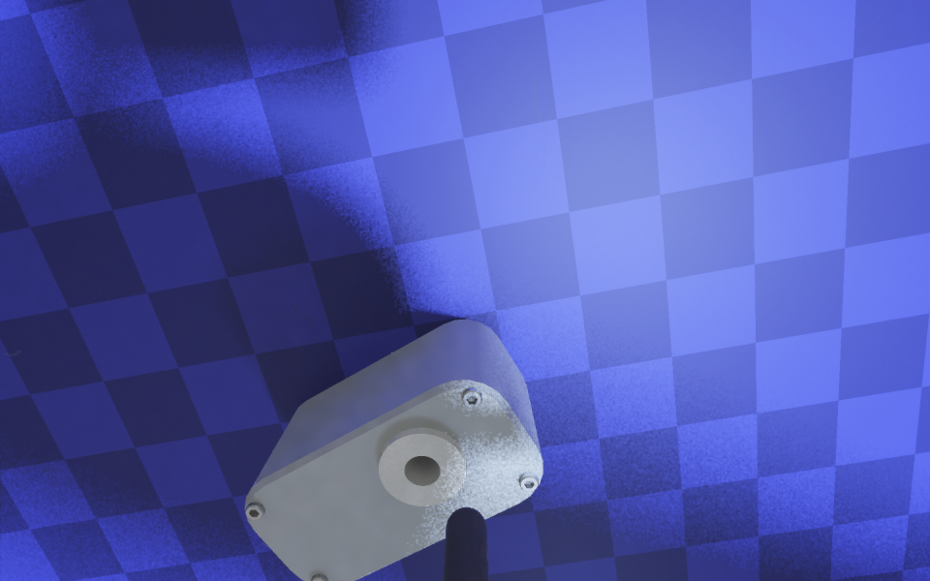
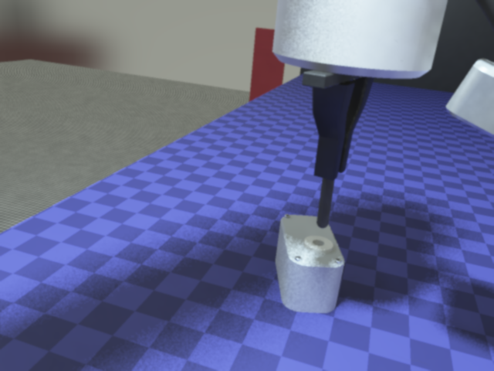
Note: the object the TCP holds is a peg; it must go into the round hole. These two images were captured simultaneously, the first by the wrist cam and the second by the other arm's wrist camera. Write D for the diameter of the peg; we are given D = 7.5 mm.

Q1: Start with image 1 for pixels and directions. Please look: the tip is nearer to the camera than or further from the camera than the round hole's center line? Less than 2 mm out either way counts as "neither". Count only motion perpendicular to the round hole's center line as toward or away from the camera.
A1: nearer
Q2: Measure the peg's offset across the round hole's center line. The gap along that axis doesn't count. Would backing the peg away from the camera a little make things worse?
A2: No
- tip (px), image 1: (466, 514)
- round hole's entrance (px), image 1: (422, 471)
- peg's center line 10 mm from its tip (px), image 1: (466, 558)
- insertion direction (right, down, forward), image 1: [0.01, -0.33, 0.95]
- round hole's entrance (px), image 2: (318, 242)
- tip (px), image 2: (321, 227)
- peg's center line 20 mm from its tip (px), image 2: (325, 198)
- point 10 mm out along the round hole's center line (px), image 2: (320, 229)
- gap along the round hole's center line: 16.5 mm
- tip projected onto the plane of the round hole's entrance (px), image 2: (317, 250)
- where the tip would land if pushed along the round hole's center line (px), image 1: (466, 458)
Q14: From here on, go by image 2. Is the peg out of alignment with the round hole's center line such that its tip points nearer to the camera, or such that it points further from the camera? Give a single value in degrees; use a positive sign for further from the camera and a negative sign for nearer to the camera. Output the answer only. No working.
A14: -1
